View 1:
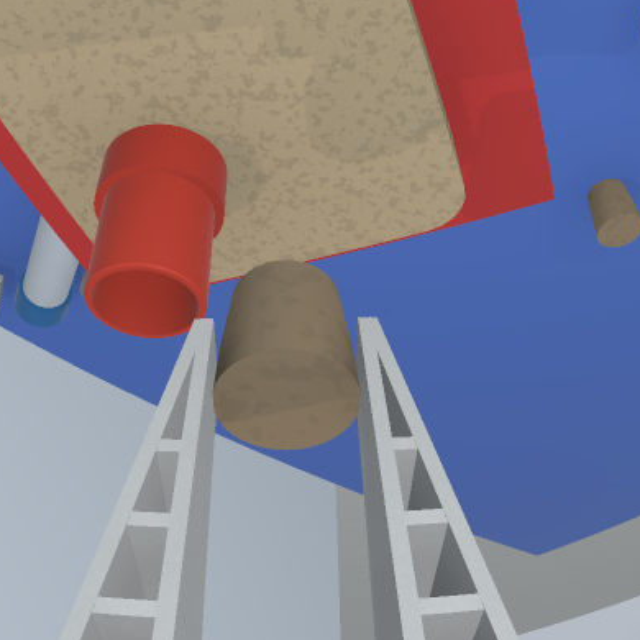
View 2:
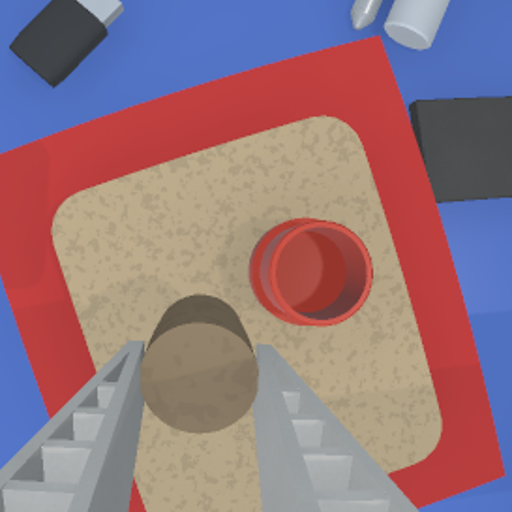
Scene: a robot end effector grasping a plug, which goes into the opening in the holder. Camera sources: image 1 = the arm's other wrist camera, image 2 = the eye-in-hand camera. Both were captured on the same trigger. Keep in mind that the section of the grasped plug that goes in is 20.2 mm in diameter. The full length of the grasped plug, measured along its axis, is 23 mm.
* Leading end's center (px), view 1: (285, 303)
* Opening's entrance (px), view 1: (144, 304)
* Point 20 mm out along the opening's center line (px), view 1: (132, 394)
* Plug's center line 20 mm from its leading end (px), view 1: (286, 387)
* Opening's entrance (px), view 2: (322, 273)
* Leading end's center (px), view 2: (200, 335)
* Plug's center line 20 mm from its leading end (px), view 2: (199, 373)
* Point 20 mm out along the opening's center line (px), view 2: (339, 275)
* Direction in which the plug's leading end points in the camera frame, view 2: [0.00, -0.37, 0.93]
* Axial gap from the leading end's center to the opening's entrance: 9.6 mm
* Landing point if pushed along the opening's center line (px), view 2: (200, 331)
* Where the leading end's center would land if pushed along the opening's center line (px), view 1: (285, 259)
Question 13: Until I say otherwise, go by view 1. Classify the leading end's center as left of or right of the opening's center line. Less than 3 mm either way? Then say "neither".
Right
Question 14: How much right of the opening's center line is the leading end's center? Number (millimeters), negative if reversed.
24.8
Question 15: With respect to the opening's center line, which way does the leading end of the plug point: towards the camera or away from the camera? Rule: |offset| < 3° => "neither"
Away
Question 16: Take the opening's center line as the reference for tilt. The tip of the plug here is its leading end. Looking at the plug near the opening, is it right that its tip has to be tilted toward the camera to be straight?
Yes
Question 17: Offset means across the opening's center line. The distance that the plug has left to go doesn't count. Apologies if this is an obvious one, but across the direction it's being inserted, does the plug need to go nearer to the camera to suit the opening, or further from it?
further
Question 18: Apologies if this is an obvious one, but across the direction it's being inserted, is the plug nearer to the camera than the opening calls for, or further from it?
nearer
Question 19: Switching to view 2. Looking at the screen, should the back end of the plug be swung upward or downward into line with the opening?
upward
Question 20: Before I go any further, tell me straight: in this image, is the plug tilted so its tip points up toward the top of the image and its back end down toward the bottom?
Yes
